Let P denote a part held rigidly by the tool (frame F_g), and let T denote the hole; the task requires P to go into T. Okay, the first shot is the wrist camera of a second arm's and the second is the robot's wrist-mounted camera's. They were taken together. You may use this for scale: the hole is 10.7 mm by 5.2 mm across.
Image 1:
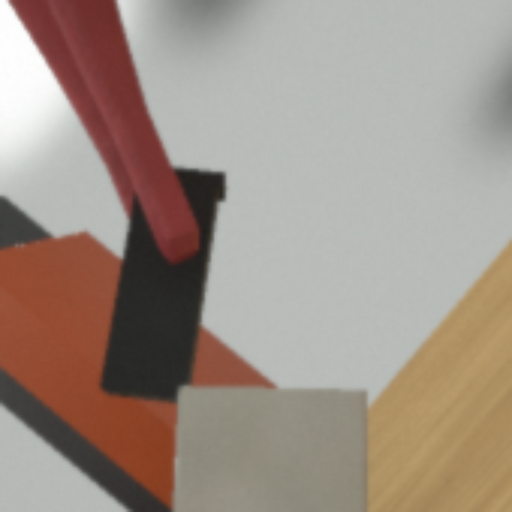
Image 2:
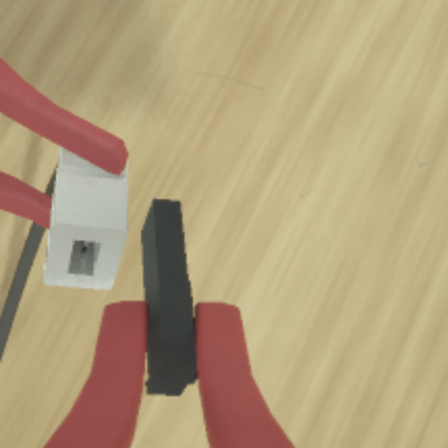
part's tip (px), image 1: (144, 397)
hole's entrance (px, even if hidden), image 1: (272, 395)
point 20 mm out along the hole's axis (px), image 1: (275, 222)
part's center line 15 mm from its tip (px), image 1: (163, 280)
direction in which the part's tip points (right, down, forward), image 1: [-0.12, 0.95, -0.29]
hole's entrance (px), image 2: (83, 258)
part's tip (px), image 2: (160, 215)
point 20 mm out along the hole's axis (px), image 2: (78, 354)
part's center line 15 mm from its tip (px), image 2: (165, 291)
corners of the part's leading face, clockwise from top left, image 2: (152, 197), (180, 199), (167, 232), (140, 230)
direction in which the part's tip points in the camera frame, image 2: [-0.07, -0.75, 0.66]
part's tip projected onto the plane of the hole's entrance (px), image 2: (160, 212)
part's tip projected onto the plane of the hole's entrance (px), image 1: (144, 403)
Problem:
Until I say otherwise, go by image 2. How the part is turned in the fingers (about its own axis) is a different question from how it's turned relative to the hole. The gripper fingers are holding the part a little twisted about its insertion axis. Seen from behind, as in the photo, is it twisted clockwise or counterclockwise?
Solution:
Clockwise
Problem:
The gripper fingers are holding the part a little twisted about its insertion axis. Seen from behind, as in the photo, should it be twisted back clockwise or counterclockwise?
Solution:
Counterclockwise
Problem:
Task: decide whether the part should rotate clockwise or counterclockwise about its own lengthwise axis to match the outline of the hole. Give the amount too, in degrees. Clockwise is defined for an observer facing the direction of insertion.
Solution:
0°
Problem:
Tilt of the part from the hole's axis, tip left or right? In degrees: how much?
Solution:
1° left
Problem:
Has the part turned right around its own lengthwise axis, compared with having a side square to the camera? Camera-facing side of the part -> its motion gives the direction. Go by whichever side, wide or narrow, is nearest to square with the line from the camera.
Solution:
yes
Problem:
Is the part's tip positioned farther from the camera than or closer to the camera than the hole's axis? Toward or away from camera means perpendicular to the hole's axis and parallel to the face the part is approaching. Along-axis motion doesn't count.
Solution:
closer
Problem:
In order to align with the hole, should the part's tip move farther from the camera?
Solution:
yes
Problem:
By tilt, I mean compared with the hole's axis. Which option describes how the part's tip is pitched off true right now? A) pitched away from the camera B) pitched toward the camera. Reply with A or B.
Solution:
B
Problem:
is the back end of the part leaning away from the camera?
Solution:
yes
